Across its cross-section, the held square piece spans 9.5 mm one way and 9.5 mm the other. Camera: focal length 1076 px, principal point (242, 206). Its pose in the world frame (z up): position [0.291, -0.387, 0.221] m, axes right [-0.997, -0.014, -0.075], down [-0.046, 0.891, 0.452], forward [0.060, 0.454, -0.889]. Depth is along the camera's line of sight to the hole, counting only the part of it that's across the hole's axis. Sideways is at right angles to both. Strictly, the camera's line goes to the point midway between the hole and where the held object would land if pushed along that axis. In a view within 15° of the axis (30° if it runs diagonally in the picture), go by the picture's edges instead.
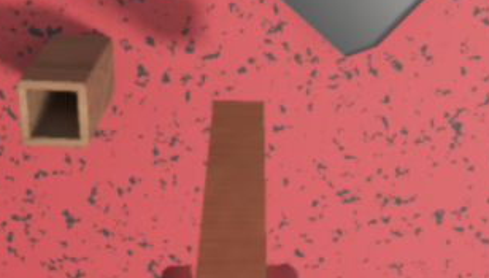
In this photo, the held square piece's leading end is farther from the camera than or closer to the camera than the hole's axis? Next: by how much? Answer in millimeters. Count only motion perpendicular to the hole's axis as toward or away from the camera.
closer, 15.9 mm
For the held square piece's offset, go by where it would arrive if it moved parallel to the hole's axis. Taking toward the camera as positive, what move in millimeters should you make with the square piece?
-15.9 mm
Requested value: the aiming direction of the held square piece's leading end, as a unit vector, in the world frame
[0.06, 0.00, -1.00]
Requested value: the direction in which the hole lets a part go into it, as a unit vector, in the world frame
[0.00, 0.00, -1.00]
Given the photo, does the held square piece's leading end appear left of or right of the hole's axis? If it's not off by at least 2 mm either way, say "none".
right
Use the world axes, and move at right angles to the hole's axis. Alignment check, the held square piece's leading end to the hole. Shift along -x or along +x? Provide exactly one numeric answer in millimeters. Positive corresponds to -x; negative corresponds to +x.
-36.7
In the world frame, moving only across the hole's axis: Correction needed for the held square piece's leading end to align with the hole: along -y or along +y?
+y
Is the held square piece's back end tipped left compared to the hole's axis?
no
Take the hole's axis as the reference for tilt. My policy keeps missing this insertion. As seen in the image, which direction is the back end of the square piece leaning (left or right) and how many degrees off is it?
Right, 3 degrees
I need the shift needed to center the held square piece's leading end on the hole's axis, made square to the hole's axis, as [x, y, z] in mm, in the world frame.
[36.7, 2.2, 0.0]
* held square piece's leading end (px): (238, 124)
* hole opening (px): (52, 115)
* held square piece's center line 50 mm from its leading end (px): (233, 256)
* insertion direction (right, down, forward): [0.07, -0.45, 0.89]
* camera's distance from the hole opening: 21.3 cm
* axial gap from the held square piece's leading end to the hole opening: 6.0 mm
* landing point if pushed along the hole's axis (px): (241, 112)
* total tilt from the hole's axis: 4°
